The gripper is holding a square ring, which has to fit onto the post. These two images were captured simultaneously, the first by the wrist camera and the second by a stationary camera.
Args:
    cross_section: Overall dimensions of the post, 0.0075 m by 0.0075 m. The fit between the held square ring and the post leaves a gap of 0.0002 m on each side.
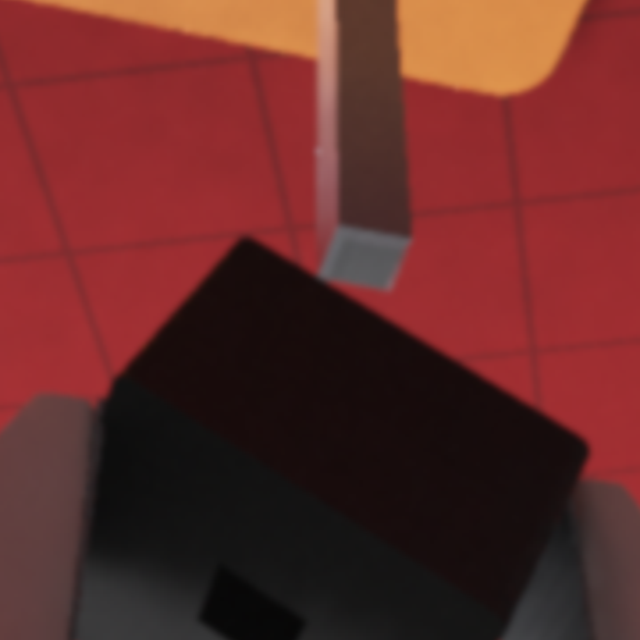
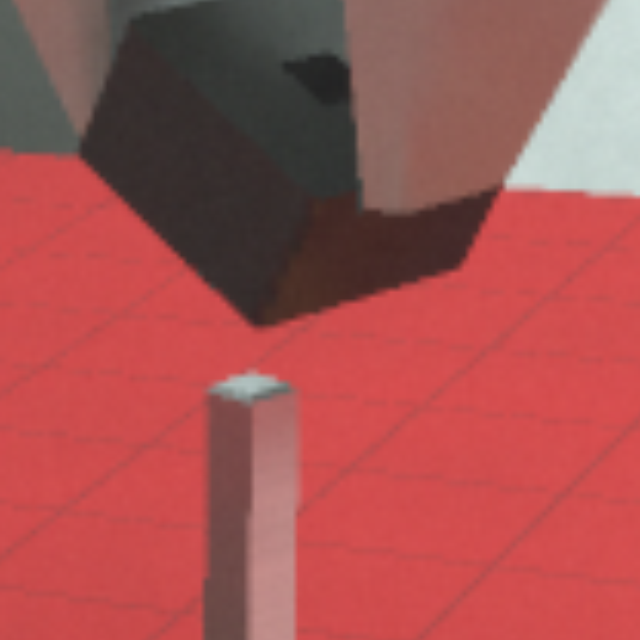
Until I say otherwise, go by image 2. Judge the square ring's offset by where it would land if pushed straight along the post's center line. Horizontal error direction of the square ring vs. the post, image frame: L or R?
R
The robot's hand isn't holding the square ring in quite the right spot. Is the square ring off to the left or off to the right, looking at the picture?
It's off to the right.
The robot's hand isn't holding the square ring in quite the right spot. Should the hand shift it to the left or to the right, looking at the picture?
It should shift it to the left.
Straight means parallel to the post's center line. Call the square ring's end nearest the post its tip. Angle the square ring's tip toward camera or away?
toward
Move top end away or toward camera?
away
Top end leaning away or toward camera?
toward
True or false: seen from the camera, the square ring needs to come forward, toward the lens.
True
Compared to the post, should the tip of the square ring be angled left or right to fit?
Right.
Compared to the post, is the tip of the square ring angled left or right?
Left.
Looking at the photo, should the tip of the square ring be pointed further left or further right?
It should be pointed further right.
